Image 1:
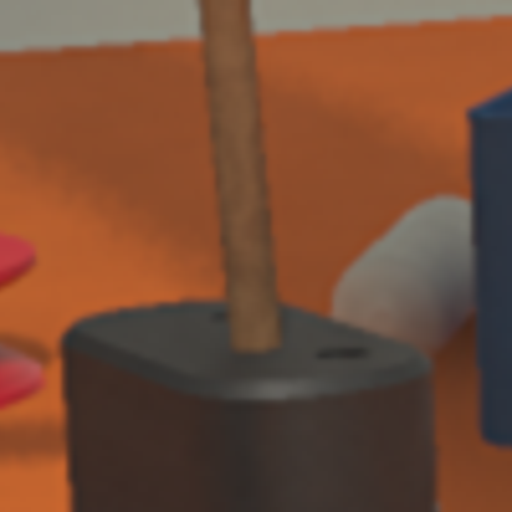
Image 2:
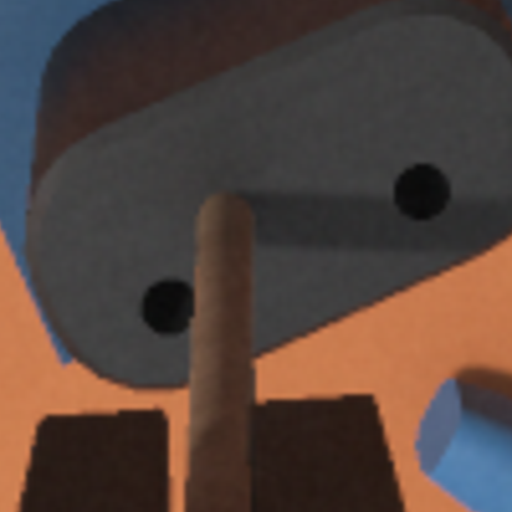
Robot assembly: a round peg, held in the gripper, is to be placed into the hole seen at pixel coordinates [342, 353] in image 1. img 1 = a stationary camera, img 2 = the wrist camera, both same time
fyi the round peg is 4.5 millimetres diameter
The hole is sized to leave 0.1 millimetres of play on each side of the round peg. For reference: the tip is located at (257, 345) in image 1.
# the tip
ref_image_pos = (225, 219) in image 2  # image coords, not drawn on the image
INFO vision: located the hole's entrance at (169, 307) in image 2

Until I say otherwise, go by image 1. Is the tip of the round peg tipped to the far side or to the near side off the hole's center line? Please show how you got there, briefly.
If it were straight, the round peg would be seen about 79° from end-on
It's seen about 76° from end-on
Its back end leans 79 - 76 = 3° to the near side, so its tip points to the far side
Final answer: Far side
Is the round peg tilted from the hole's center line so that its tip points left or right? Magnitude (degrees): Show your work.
Tip at (257, 345)
20 mm back along its center line: (235, 122)
If it were straight, that would be at (245, 120)
The difference has a component of 9.5 px left
At about 11.47 px/mm, that's 9.5 / 11.47 = 0.8 mm
Its back end leans asin(0.8 / 20) = 2° that way, so its tip points right
Final answer: 2° right
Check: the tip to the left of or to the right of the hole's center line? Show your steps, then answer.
Tip at (257, 345), hole at (342, 353)
Gap along the axis ≈ 0.3 mm
Pushed straight in, it lands at (257, 348)
Its miss has a component of 85.0 px left
Scale that way ≈ 11.39 px/mm
Offset = 85.0 / 11.39 = 7.5 mm
Final answer: Left
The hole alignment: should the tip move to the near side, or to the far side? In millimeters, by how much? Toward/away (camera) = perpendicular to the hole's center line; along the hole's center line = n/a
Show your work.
Image 1: tip at (257, 345), hole at (342, 353)
Image 2: tip at (225, 219), hole at (169, 307)
Let g be the gap along the axis, d the offset away from image 1's camera, and s the offset to the right in image 1
s ≈ -7.5 mm
In image 1 it looks 1.1 mm out along the axis: 0.98 g + 0.19 d = 1.1
In image 2 it looks 4.8 mm across the axis (right is positive): 1.0 d - 0.06 s = 4.8
Solving: g = 0.3 mm, d = 4.4 mm
Final answer: 4.4 mm to the near side
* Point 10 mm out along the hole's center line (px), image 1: (337, 240)
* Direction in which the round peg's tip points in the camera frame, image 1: [0.09, 0.96, 0.25]
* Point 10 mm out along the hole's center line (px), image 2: (172, 370)
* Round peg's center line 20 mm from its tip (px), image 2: (223, 332)
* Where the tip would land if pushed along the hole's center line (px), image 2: (225, 218)
